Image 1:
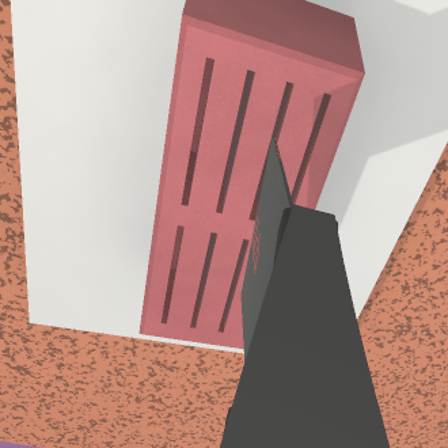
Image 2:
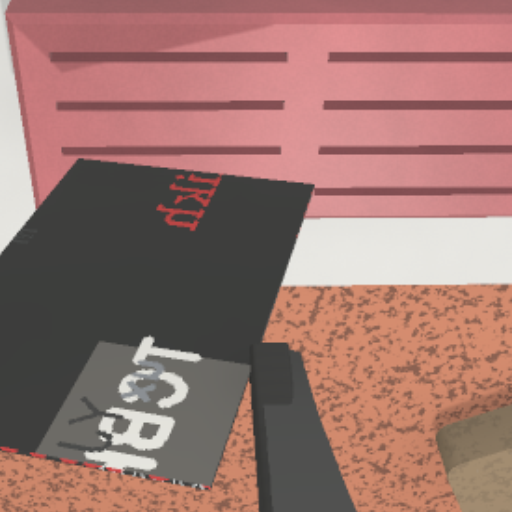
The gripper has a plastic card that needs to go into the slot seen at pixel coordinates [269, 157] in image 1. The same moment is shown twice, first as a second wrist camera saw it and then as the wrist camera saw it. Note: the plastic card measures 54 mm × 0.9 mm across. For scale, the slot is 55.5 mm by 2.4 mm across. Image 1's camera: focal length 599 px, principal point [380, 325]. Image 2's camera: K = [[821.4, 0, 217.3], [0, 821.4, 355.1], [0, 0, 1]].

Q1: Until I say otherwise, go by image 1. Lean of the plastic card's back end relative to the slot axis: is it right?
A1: yes
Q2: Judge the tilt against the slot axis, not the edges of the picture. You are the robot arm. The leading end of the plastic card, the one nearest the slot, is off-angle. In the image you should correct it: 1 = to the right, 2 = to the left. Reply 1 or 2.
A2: 1
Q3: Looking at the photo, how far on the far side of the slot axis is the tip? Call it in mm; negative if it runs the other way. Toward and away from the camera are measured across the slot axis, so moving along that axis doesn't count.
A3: 4.8
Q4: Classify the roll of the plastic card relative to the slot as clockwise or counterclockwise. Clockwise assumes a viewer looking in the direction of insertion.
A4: counterclockwise
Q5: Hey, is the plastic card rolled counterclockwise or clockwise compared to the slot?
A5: counterclockwise
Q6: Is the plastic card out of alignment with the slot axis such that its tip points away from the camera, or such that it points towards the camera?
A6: away
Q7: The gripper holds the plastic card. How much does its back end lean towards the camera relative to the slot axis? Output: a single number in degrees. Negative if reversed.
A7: 16
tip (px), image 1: [256, 220]
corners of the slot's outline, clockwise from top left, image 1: [286, 81], [294, 83], [255, 220], [248, 219]
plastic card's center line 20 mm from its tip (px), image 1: [260, 248]
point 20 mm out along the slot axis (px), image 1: [268, 193]
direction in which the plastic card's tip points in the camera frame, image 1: [-0.22, -0.54, 0.81]
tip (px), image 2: [193, 172]
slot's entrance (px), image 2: [170, 105]
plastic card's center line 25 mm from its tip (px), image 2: [158, 232]
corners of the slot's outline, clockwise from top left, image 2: [55, 101], [284, 100], [283, 110], [56, 110]
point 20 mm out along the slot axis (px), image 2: [169, 144]
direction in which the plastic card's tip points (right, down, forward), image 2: [0.25, -0.64, 0.73]
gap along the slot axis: 28.0 mm
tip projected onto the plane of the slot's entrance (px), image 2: [192, 114]
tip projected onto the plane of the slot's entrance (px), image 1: [258, 169]
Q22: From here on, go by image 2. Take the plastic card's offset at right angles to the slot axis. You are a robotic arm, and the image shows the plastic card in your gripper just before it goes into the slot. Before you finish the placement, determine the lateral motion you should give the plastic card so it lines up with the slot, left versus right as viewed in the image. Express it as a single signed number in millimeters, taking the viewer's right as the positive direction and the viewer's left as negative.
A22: -5.4 mm
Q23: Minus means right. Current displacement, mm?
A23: -5.4 mm
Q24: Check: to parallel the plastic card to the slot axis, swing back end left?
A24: no
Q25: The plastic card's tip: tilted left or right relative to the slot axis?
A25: right
